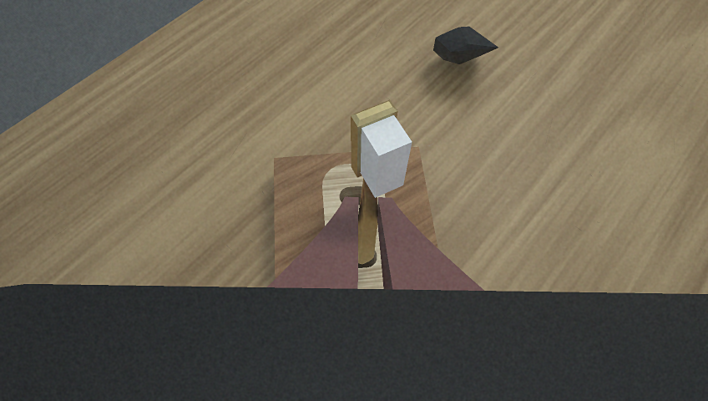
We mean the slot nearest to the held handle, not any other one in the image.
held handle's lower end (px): (365, 260)
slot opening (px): (360, 257)
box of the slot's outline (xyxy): [344, 245, 377, 268]
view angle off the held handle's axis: 20 degrees
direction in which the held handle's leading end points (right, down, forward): [0.01, 0.47, 0.89]
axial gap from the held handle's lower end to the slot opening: 7.0 mm
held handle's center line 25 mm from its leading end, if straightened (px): (366, 241)
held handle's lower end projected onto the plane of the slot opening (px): (364, 265)
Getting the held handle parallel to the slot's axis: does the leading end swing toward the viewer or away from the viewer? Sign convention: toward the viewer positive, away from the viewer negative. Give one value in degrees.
-1
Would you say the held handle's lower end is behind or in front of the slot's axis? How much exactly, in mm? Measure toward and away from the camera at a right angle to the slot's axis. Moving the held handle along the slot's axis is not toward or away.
4.0 mm in front
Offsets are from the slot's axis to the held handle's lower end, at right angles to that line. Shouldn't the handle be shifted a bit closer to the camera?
No
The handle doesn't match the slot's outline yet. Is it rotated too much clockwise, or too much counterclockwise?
It's rotated too much counterclockwise.
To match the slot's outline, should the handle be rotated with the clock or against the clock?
with
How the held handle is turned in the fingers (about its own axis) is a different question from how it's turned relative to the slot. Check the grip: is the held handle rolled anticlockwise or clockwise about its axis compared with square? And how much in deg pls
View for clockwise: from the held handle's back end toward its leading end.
27 degrees anticlockwise
